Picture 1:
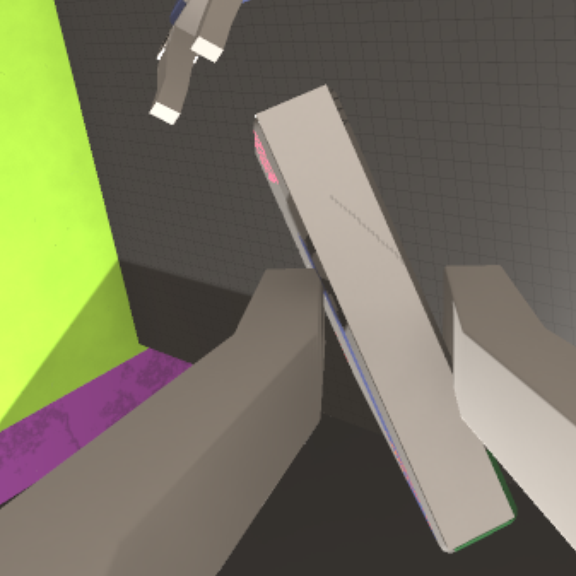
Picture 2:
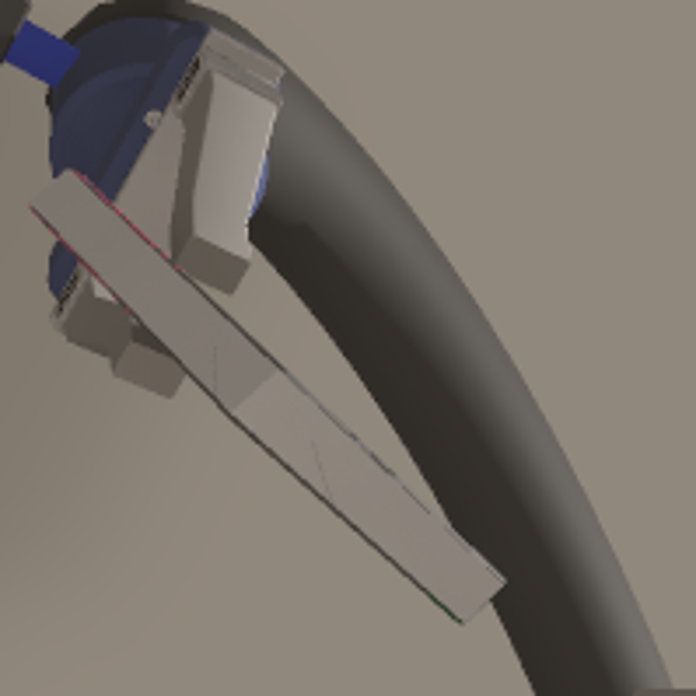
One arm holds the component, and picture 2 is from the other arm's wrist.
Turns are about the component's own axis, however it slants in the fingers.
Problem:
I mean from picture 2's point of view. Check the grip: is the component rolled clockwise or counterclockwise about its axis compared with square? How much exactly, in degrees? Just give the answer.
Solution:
Clockwise, 23 deg
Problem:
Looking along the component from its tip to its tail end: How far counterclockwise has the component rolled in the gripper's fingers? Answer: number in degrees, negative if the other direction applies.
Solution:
-23
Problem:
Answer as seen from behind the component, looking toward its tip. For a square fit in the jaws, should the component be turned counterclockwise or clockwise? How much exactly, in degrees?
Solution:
Clockwise, 23 deg
